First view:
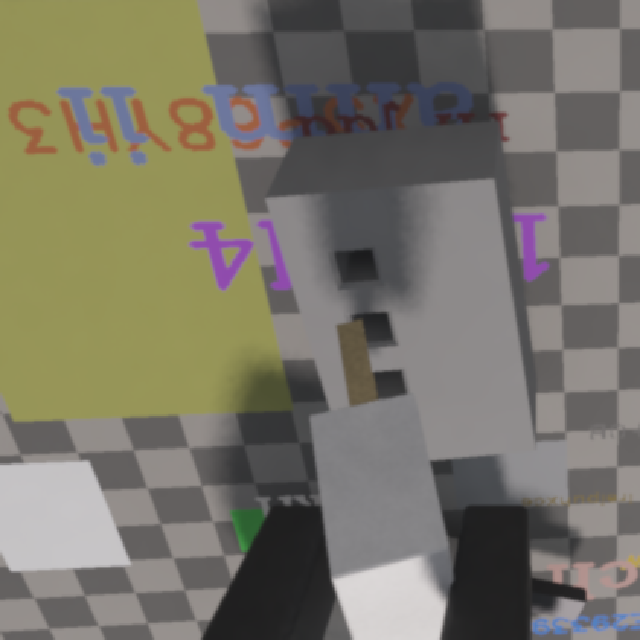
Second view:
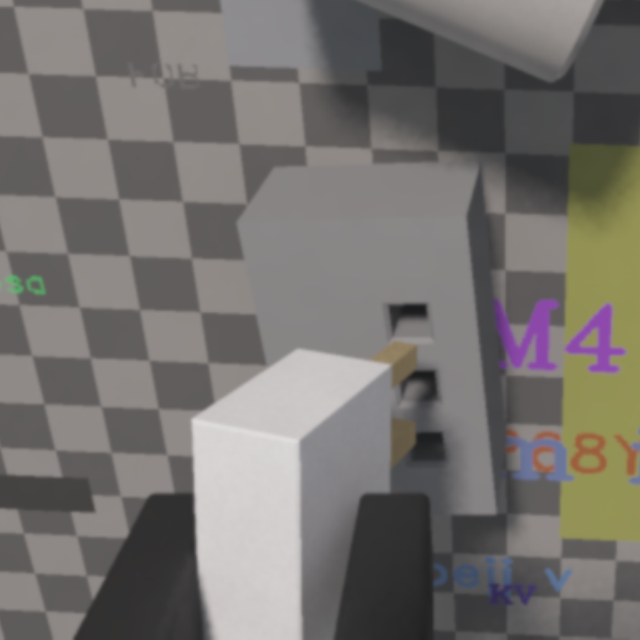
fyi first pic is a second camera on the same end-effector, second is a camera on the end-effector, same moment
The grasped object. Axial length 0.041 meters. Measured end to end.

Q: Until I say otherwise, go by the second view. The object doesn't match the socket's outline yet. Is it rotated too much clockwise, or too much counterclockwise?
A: It's rotated too much clockwise.

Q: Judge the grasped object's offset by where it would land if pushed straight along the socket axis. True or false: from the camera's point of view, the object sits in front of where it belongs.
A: True

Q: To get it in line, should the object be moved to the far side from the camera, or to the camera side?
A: To the far side from the camera, 0.8 mm.

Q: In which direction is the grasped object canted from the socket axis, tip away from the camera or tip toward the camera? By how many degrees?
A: 8° away

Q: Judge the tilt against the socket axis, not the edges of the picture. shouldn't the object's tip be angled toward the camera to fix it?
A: yes

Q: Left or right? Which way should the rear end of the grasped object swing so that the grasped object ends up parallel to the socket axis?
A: Right

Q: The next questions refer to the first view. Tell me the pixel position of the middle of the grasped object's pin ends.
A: [362, 381]

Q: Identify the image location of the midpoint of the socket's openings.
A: [372, 330]

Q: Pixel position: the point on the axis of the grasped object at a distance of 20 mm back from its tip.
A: [382, 491]

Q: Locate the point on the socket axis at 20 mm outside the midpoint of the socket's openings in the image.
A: [352, 413]

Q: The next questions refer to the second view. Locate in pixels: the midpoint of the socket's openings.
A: [417, 388]

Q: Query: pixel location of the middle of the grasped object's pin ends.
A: [404, 430]

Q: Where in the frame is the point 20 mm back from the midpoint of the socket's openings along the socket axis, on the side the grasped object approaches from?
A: [395, 472]

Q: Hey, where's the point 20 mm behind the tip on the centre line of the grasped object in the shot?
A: [339, 493]

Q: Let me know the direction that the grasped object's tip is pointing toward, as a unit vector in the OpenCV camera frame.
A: [0.29, -0.24, 0.93]

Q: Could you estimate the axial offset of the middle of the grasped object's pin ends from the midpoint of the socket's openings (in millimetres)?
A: 11.8

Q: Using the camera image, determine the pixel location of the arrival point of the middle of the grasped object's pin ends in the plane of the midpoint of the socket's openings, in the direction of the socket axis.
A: [416, 384]

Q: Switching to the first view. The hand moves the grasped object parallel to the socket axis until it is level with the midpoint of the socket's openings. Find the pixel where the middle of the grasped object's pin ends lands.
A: [373, 334]

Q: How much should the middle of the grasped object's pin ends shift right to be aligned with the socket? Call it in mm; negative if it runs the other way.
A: -0.4
